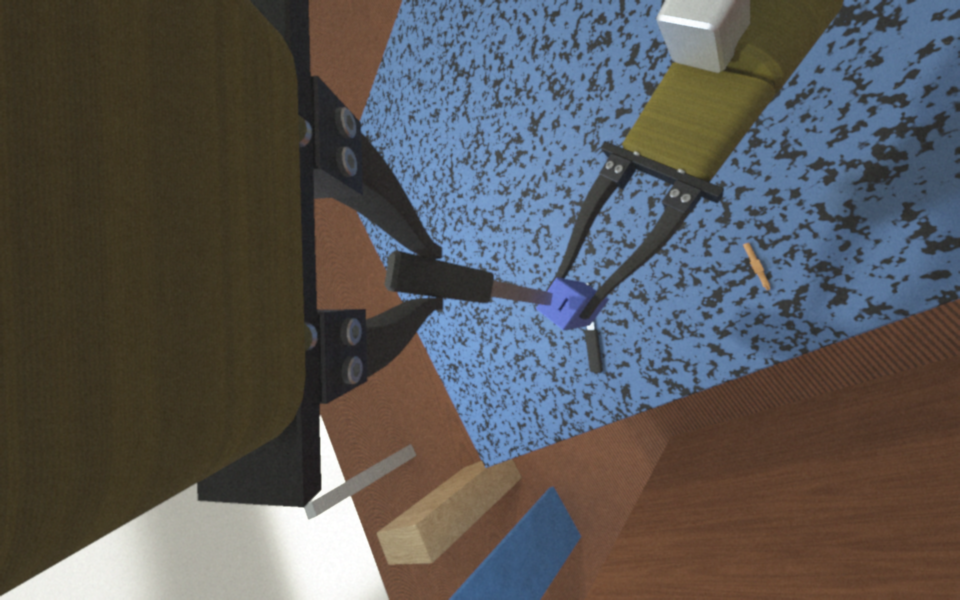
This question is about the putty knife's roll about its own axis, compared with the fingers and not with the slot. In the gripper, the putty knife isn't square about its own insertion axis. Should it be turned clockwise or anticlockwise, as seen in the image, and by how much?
anticlockwise, 8°

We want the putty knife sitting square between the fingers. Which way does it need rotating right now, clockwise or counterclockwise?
It needs rotating counterclockwise, by 8°.

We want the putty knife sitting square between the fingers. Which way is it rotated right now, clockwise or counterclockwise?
Right now it's rotated clockwise, by 8°.

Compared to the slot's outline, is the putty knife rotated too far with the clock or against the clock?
against

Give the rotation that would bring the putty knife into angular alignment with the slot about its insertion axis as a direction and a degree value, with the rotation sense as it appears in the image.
clockwise 27 deg

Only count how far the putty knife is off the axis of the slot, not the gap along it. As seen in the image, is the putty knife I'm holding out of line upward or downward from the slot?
upward

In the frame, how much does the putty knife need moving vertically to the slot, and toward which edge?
4.0 mm, toward the bottom edge

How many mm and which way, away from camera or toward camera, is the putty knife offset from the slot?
5.8 mm away from the camera.

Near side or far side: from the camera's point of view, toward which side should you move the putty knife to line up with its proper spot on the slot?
Near side

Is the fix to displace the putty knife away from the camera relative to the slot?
No

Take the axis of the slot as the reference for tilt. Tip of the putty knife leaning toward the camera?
Yes

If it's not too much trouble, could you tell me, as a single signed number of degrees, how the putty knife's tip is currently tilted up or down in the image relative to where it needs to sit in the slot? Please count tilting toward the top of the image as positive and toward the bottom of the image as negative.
-5°

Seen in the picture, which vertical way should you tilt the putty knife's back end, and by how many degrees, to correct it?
Down, 5°
